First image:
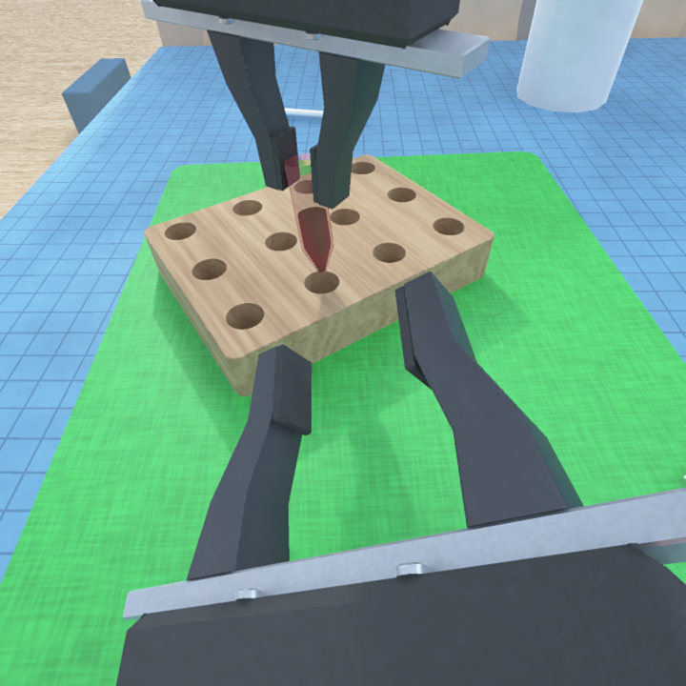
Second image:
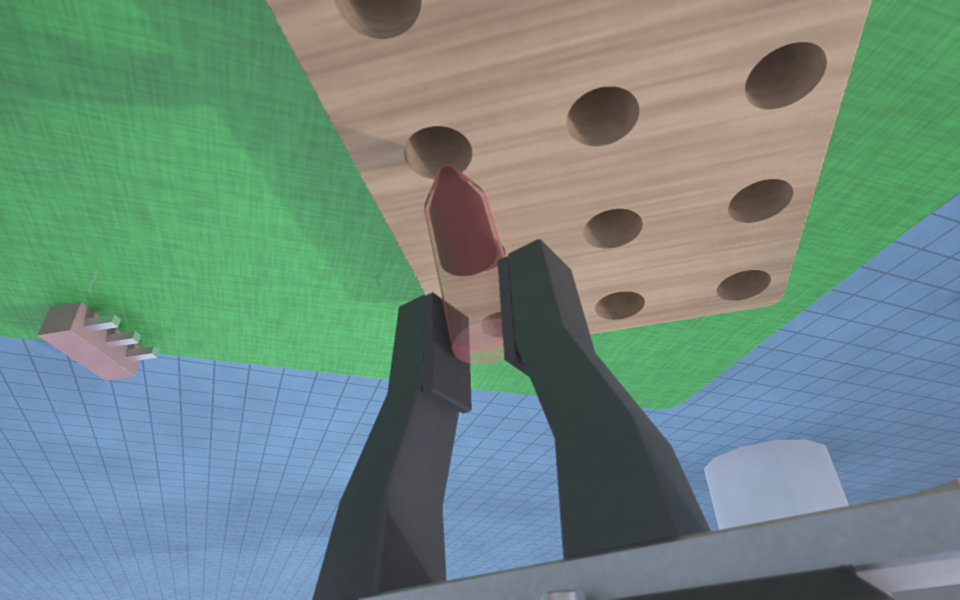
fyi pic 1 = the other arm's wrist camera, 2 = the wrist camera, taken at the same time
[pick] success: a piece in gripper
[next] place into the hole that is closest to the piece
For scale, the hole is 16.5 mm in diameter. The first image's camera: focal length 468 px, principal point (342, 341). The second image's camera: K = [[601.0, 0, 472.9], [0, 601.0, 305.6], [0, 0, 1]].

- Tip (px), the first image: (322, 271)
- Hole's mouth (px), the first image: (321, 282)
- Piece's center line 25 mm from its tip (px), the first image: (313, 221)
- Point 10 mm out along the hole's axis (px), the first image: (320, 264)
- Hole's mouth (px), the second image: (438, 154)
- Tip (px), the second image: (446, 169)
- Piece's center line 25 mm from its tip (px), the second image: (465, 244)
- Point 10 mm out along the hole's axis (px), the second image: (438, 183)
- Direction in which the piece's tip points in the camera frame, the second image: [-0.19, -0.77, 0.61]
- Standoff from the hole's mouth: 4.2 mm
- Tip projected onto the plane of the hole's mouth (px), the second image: (446, 157)
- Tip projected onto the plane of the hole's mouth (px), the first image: (322, 279)
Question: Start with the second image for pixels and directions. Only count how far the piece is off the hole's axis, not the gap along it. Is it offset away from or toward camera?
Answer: Away
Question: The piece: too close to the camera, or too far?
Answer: Too far
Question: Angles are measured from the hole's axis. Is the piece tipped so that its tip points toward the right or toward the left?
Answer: Its tip points toward the left.
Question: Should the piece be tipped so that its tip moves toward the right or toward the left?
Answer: Its tip should move toward the right.
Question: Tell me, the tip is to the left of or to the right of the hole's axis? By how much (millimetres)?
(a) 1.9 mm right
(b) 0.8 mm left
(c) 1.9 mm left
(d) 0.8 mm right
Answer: a
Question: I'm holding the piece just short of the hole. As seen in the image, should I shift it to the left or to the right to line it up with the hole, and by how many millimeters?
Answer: To the left, 1.9 mm
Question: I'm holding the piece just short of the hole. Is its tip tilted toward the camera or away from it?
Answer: Away from the camera.
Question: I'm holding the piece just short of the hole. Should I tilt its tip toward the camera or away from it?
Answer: Toward the camera.
